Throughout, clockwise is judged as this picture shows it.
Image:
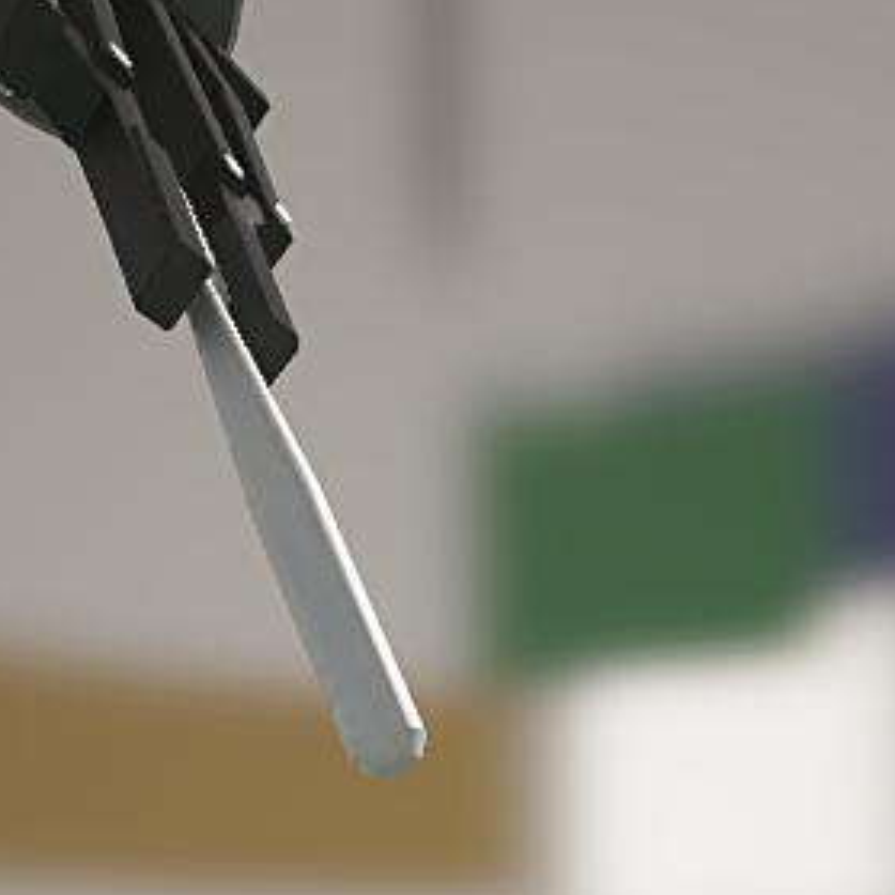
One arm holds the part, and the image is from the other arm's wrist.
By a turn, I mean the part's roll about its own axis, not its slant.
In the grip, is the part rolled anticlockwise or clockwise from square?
Clockwise
